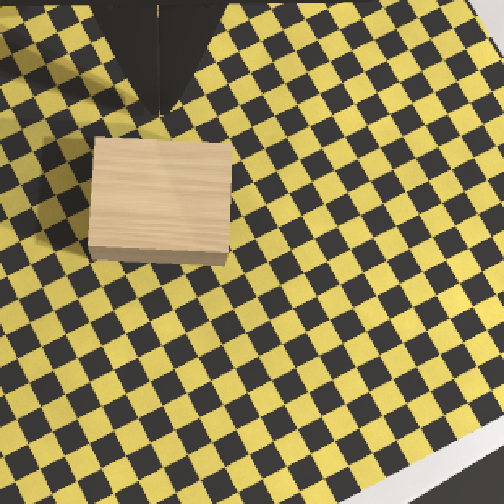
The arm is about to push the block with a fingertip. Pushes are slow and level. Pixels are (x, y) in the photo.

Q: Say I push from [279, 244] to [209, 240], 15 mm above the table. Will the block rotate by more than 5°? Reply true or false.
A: true
